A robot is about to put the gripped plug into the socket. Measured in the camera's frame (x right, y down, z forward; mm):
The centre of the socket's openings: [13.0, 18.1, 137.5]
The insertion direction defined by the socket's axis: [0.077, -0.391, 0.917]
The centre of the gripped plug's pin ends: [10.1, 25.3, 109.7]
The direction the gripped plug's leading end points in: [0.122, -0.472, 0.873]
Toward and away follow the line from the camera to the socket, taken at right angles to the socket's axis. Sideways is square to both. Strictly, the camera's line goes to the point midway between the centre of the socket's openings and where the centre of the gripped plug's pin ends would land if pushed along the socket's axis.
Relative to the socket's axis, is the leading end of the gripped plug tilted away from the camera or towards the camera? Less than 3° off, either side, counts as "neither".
Towards
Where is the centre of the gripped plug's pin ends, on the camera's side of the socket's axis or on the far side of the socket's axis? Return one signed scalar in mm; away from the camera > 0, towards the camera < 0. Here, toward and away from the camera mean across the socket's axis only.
-4.3
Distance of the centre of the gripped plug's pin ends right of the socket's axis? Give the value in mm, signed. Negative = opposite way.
-0.5
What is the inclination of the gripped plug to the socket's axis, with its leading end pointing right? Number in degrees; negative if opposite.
+3
